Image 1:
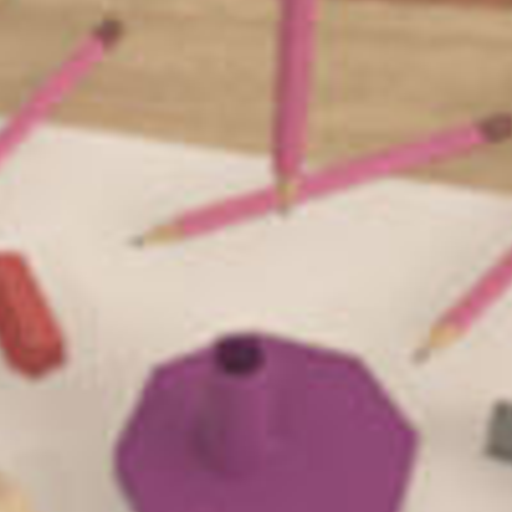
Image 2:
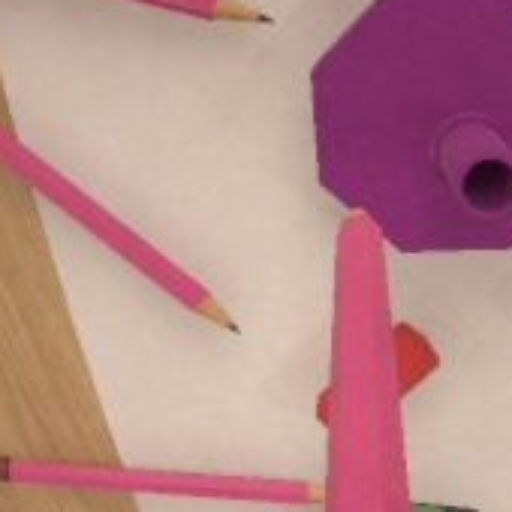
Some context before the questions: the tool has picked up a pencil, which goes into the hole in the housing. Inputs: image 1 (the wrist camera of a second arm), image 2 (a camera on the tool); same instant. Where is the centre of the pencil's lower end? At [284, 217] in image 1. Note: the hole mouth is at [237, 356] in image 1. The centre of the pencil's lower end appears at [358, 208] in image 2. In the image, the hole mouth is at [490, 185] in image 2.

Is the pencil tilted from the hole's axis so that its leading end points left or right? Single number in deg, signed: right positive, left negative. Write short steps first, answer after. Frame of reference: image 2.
Leading end at [358, 208]
50 mm back along its center line: [361, 307]
If it were straight, that would be at [362, 308]
The difference has a component of 0.5 px left
At about 6.5 px/mm, that's 0.5 / 6.5 = 0.1 mm
Its rear end leans asin(0.1 / 50) = 0° that way
Final answer: 0

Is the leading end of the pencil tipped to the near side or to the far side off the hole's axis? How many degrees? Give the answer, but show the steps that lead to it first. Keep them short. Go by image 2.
If it were straight, the pencil would be seen about 18° from end-on
It's seen about 18° from end-on
Its rear end leans 18 - 18 = 0°
Final answer: 0°

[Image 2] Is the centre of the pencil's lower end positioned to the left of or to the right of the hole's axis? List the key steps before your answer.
Leading end at [358, 208], hole at [490, 185]
Gap along the axis ≈ 19.1 mm
Pushed straight in, it lands at [357, 183]
Its miss has a component of 127.0 px left
Scale that way ≈ 4.35 px/mm
Offset = 127.0 / 4.35 = 29.2 mm
Final answer: Left

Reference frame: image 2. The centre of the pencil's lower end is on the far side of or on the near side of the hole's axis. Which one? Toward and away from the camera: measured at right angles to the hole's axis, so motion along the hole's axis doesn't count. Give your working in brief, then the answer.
Image 2: leading end at [358, 208], hole at [490, 185]
Image 1: leading end at [284, 217], hole at [237, 356]
Let g be the gap along the axis, d the offset away from image 2's camera, and s the offset to the right in image 2
s ≈ -29.2 mm
In image 2 it looks -9.2 mm out along the axis: 0.32 g + 0.92 d + 0.22 s = -9.2
In image 1 it looks 34.4 mm out along the axis: 0.66 g + 0.02 d - 0.75 s = 34.4
Solving: g = 19.2 mm, d = -9.7 mm
Final answer: Near side

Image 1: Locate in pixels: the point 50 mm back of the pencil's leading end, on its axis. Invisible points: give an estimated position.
[295, 49]

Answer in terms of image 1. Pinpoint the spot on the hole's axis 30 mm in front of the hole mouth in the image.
[240, 268]

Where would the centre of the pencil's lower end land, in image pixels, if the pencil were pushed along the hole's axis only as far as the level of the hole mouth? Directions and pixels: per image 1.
[280, 271]

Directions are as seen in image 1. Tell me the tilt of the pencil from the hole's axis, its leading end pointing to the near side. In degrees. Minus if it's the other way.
0
